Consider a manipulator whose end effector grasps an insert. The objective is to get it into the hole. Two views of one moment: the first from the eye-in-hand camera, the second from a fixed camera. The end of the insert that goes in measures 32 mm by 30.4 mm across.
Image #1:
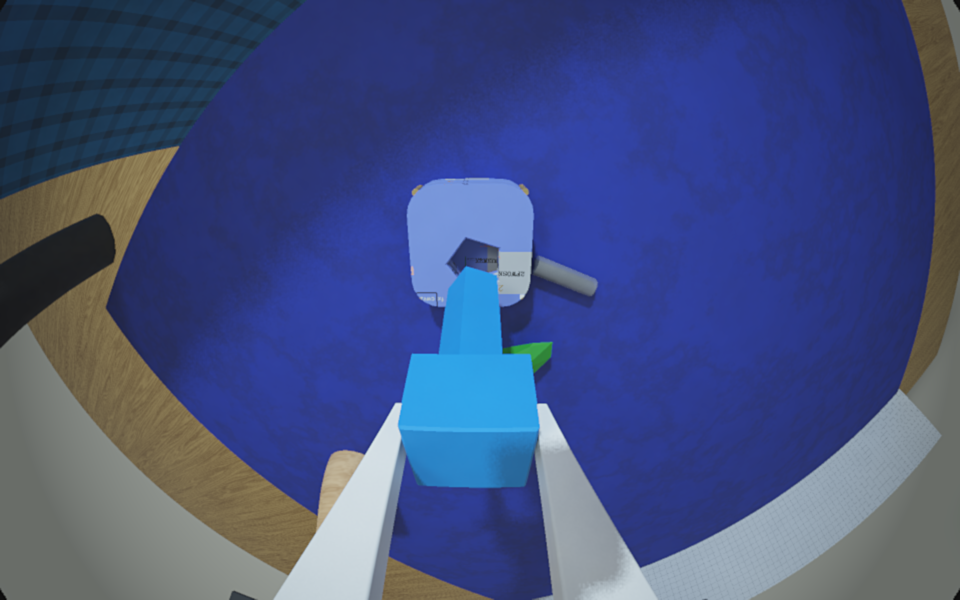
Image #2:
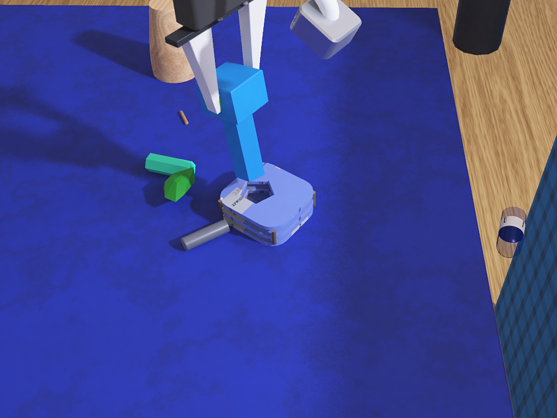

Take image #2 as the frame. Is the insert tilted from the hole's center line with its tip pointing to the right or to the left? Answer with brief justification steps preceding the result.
Tip at (250, 173)
50 mm back along its center line: (242, 135)
If it were straight, that would be at (247, 137)
The difference has a component of 5.0 px to the left
At about 0.96 px/mm, that's 5.0 / 0.96 = 5.2 mm
Its rear end leans asin(5.2 / 50) = 6° that way, so its tip points to the right
=> Right
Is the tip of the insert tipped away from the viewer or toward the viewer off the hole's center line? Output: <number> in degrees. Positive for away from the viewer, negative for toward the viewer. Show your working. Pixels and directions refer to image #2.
If it were straight, the insert would be seen about 48° from end-on
It's seen about 54° from end-on
Its rear end leans 54 - 48 = 6° away from the viewer, so its tip points toward the viewer
=> -6
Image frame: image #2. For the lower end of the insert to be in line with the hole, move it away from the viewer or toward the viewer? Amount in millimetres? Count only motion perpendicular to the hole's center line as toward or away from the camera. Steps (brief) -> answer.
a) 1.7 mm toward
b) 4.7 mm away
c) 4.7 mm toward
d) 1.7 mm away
Image #2: tip at (250, 173), hole at (256, 190)
Image #1: tip at (474, 287), hole at (475, 264)
Let g be the gap along the axis, d the offset away from image #2's camera, and s the offset to the right in image #2
s ≈ -4.9 mm
In image #2 it looks 19.2 mm out along the axis: 0.72 g + 0.69 d = 19.2
In image #1 it looks 0.2 mm across the axis (right is positive): -0.7 d - 0.71 s = 0.2
Solving: g = 22.2 mm, d = 4.7 mm
=> c
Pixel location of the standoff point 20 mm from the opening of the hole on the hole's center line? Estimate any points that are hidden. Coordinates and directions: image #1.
(475, 276)
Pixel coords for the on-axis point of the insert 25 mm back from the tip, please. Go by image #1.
(474, 311)
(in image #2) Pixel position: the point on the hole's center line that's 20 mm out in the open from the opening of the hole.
(255, 177)
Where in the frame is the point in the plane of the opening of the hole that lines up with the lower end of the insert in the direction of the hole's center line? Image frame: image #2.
(252, 188)
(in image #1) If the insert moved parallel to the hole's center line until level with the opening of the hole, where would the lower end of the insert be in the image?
(475, 274)
